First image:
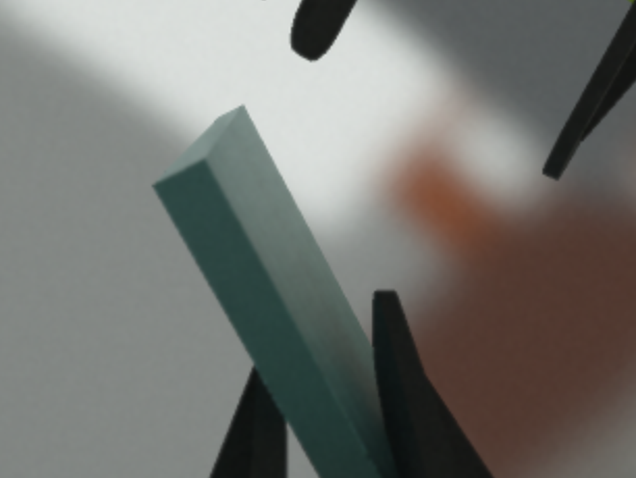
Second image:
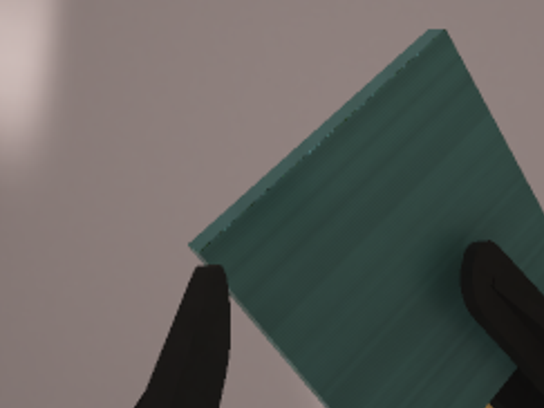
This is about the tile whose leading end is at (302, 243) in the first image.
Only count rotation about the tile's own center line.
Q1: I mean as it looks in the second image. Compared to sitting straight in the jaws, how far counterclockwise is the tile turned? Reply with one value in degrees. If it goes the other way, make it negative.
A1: -25.2
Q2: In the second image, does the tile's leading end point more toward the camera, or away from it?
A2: Toward
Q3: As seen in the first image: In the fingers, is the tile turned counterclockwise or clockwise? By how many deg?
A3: Counterclockwise, 25.2°
